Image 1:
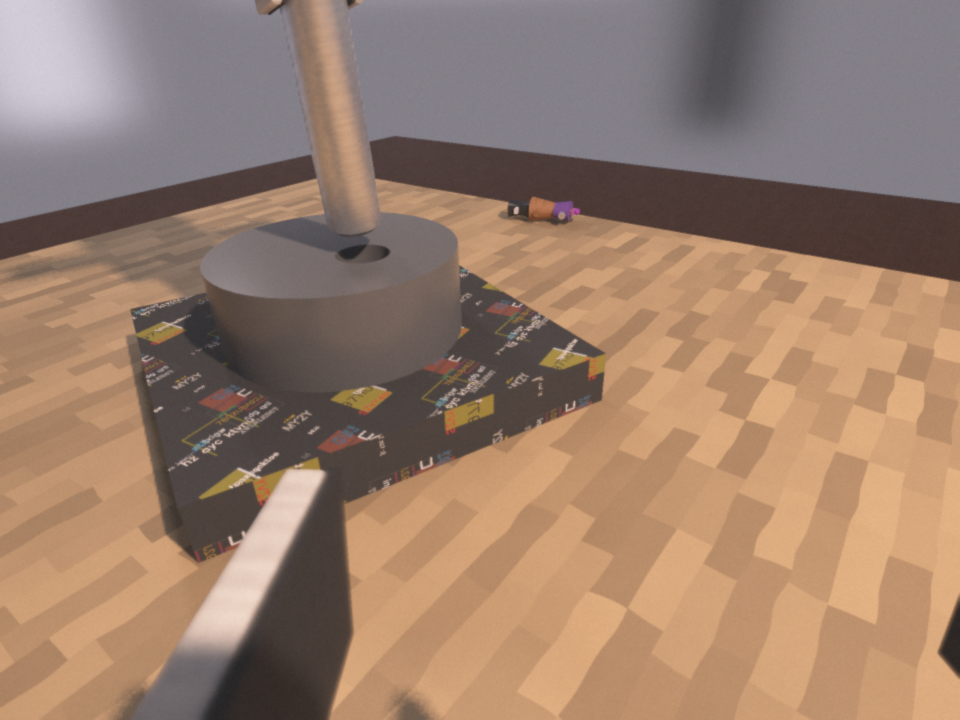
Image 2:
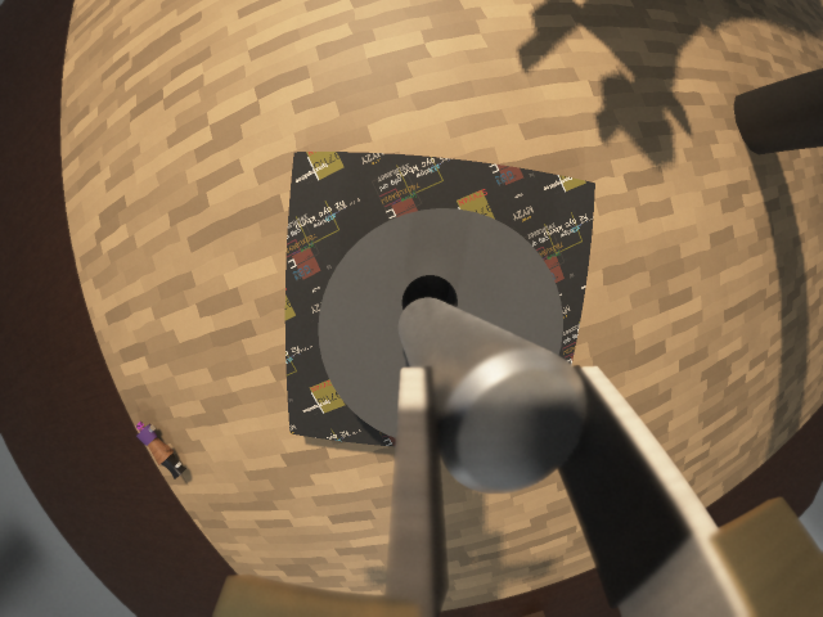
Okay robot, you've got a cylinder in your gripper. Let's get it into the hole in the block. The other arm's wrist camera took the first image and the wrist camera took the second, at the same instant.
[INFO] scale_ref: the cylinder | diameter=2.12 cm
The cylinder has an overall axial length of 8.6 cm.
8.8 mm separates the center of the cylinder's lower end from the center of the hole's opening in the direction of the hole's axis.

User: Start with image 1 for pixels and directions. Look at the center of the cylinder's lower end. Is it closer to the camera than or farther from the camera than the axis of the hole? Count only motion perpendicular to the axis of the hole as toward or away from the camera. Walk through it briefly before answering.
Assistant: Tip at [355, 227], hole at [362, 253]
Gap along the axis ≈ 8.8 mm
Pushed straight in, it lands at [358, 248]
Its miss has a component of 5.8 px farther from the camera
Scale that way ≈ 0.83 px/mm
Offset = 5.8 / 0.83 = 7.0 mm
Final answer: Farther
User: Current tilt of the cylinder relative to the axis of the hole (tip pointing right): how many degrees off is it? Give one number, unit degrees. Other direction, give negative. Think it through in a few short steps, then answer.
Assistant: Tip at [355, 227]
50 mm back along its center line: [330, 93]
If it were straight, that would be at [337, 89]
The difference has a component of 7.7 px left
At about 2.92 px/mm, that's 7.7 / 2.92 = 2.6 mm
Its back end leans asin(2.6 / 50) = 3° that way, so its tip points right
Final answer: 3
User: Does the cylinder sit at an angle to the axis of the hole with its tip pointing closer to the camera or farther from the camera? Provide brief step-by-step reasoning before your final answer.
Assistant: If it were straight, the cylinder would be seen about 73° from end-on
It's seen about 66° from end-on
Its back end leans 73 - 66 = 7° closer to the camera, so its tip points farther from the camera
Final answer: Farther
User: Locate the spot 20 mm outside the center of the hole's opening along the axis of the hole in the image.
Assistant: [356, 203]
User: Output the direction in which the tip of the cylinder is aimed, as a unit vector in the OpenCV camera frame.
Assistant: [0.05, 0.79, 0.61]
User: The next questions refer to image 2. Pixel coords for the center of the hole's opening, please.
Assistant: [429, 302]
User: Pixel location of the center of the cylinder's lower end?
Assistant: [426, 326]
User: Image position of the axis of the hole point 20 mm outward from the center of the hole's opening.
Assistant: [433, 314]
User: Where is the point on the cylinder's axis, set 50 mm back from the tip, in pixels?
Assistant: [458, 361]
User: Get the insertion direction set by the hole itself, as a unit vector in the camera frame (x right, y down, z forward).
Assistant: [0.02, -0.19, 0.98]
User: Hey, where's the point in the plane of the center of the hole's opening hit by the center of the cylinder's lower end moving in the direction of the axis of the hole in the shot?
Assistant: [426, 320]
